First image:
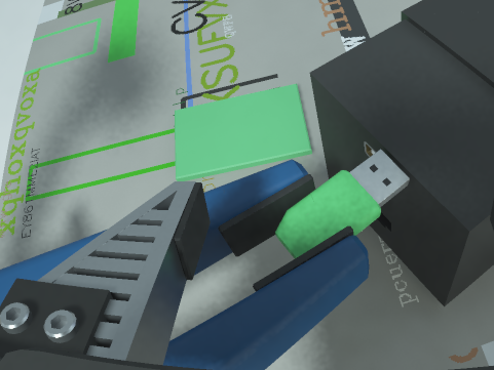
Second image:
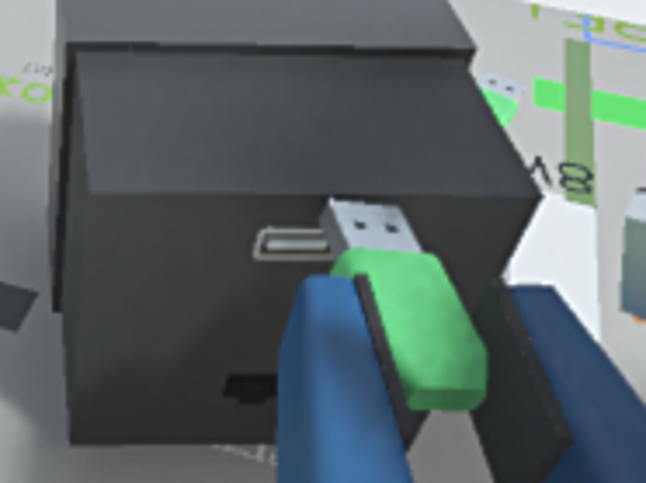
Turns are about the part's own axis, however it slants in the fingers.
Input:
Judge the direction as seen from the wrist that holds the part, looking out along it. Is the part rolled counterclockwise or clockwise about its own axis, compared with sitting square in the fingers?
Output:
Clockwise
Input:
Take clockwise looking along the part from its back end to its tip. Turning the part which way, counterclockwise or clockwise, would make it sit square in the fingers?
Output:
Counterclockwise
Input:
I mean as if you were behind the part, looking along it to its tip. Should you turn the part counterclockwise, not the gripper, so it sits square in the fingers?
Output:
Yes
